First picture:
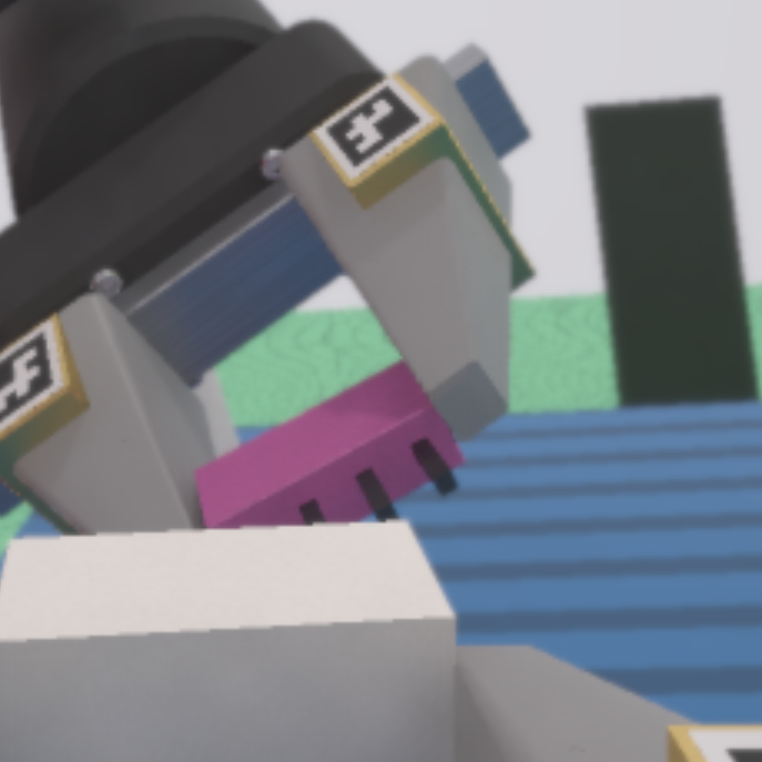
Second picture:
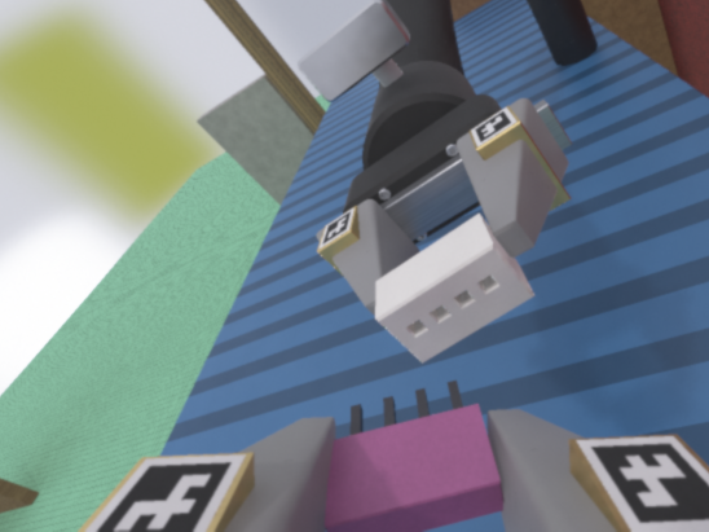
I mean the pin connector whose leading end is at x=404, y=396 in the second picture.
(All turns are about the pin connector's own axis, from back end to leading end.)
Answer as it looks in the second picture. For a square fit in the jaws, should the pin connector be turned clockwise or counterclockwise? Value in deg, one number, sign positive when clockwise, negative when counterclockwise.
10

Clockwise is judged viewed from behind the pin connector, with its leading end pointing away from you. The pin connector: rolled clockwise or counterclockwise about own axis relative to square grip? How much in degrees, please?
Counterclockwise, 10 degrees
